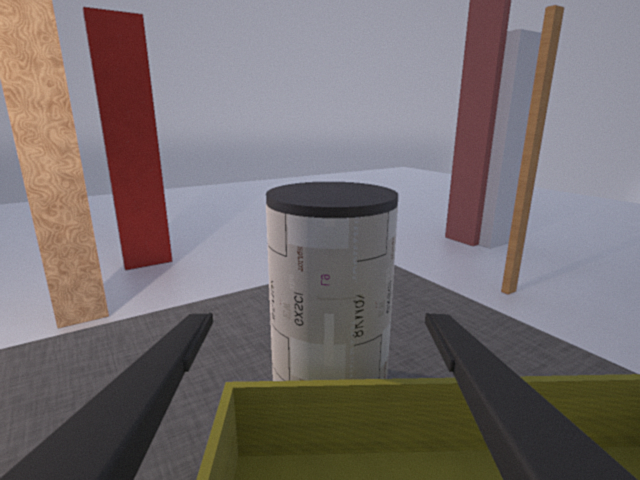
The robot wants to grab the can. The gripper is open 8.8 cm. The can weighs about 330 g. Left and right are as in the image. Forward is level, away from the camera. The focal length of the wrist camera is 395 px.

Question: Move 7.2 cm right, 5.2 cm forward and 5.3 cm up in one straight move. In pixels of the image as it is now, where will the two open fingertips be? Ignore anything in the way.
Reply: [375, 171] and [551, 171]

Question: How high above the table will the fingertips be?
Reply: 13.2 cm

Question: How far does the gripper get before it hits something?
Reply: About 4.6 cm
